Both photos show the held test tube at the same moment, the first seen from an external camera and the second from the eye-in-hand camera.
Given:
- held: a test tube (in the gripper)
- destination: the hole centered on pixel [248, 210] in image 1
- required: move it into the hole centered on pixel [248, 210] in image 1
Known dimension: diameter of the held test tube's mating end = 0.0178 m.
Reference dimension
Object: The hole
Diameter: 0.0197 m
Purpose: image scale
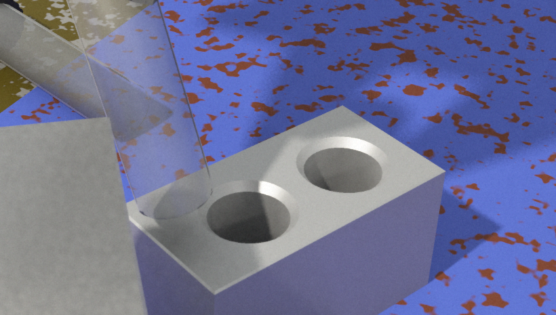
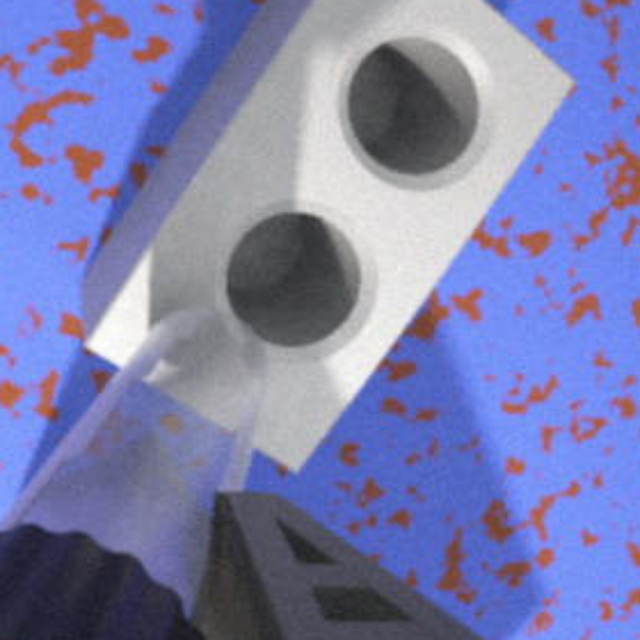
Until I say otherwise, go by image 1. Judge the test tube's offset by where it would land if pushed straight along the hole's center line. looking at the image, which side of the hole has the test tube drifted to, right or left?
left

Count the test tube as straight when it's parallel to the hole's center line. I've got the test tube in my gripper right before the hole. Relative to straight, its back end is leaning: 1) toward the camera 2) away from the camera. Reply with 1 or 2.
2

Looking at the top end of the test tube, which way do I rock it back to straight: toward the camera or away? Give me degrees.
Toward the camera, 7°

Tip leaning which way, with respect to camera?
Toward the camera.

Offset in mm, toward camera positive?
5.0 mm

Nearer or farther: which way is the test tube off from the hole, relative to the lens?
Nearer

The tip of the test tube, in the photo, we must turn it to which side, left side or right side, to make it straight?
left

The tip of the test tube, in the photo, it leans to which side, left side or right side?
right

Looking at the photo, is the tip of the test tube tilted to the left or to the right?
To the right.
